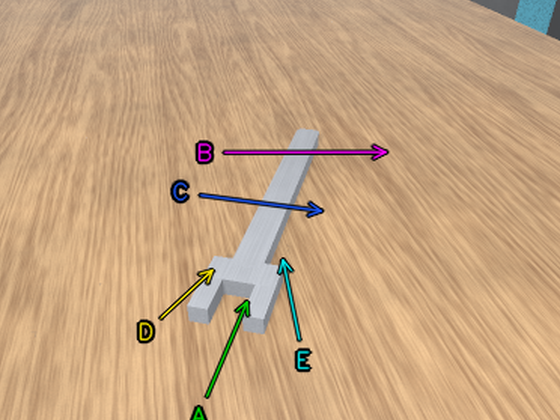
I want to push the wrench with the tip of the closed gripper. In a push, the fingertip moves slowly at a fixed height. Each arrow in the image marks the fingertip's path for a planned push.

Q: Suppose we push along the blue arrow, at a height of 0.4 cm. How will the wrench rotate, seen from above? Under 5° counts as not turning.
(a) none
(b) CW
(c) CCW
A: b
